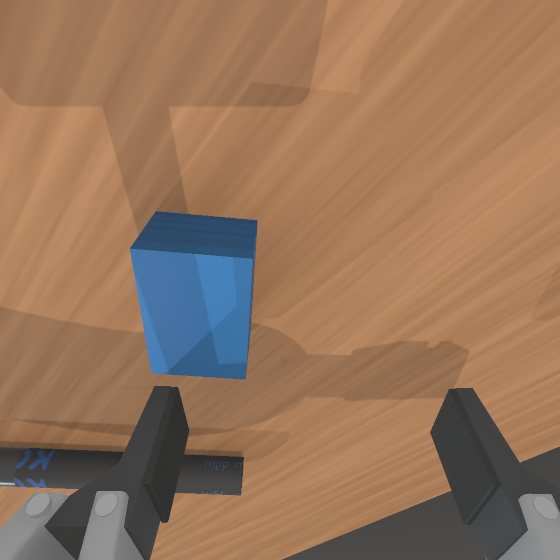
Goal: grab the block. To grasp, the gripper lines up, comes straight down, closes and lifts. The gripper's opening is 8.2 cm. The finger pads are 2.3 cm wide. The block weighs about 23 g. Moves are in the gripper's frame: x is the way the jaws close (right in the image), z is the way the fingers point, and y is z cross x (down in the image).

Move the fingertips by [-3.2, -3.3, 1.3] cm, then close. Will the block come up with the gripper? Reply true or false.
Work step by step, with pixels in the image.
Open fingertips: [72, 304] and [344, 306]
Their height above the table: 0.9 cm
Way in: clear.
The fingers overlap it by 1.2 cm from their tips.
Width at the pads: 2.9 cm
Once gripped, the pads press on it head-on.
Weight: about 23 g
Center of mass: [202, 299], 0.3 cm horizontally from the middle of where it's gripped
The pads can hold that.
Answer: true
